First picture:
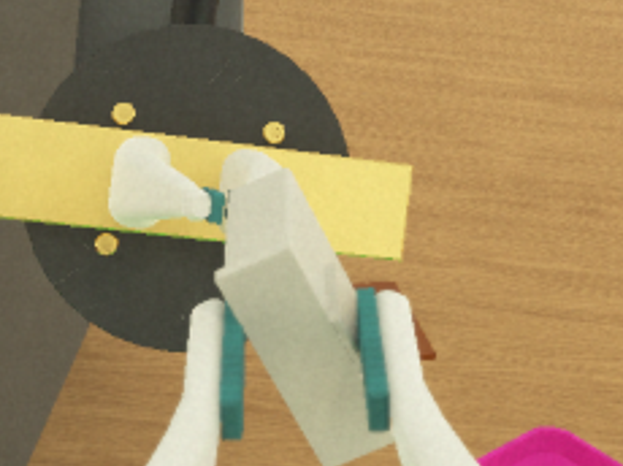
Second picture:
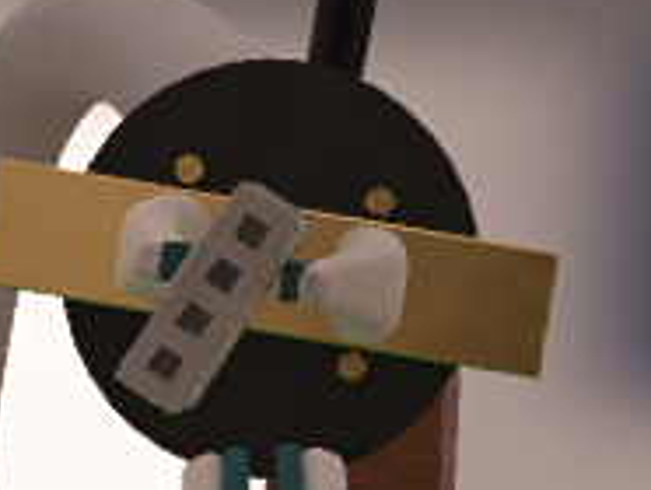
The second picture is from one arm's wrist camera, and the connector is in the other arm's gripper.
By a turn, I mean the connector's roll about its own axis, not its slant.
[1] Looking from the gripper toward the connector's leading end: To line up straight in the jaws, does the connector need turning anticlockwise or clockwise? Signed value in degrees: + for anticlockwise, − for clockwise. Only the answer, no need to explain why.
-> -23
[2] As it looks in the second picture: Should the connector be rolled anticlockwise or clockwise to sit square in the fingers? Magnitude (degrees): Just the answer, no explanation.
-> 23° anticlockwise
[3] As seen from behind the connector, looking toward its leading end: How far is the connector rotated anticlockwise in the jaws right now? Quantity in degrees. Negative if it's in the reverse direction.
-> +23
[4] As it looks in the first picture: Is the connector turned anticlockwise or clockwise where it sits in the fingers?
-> anticlockwise
